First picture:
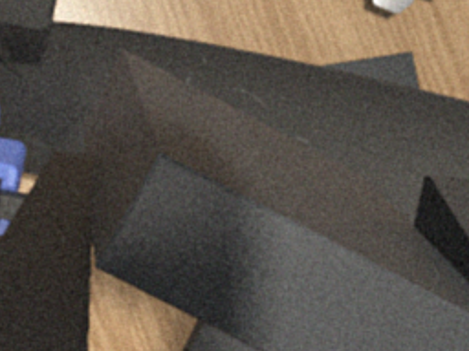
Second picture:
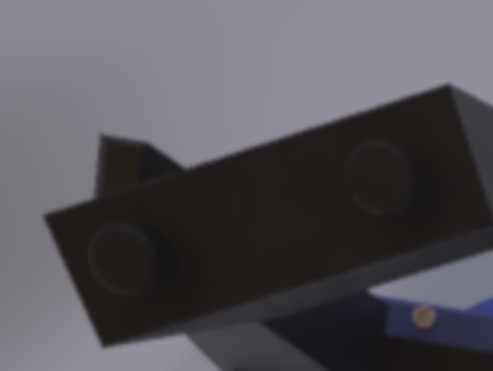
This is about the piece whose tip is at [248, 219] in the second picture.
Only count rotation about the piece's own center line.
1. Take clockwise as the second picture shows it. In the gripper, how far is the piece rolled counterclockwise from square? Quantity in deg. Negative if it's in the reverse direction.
25

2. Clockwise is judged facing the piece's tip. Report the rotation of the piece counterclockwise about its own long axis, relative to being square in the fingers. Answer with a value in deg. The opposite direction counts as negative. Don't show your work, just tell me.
25

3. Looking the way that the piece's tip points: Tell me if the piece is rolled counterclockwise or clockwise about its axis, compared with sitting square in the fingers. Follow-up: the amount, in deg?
25 degrees clockwise

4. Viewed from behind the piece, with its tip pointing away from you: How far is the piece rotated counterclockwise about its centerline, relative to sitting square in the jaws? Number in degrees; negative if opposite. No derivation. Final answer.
-25
